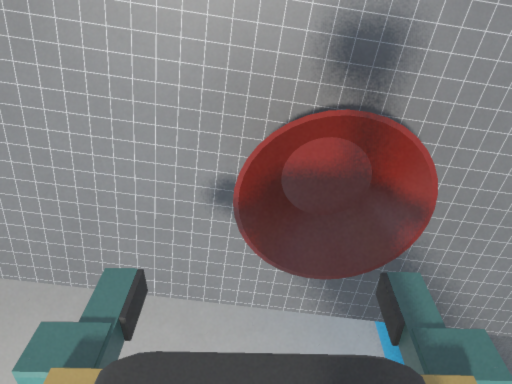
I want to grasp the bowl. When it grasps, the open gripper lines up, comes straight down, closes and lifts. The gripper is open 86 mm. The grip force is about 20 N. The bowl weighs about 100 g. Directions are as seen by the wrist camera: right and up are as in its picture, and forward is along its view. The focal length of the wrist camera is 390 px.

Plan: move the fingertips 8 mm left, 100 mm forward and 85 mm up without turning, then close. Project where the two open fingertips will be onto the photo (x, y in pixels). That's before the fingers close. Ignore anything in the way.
(178, 108) and (315, 110)

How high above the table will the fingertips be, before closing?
23 mm

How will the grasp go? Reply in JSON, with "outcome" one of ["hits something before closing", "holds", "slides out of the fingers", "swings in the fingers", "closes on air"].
{"outcome": "hits something before closing"}
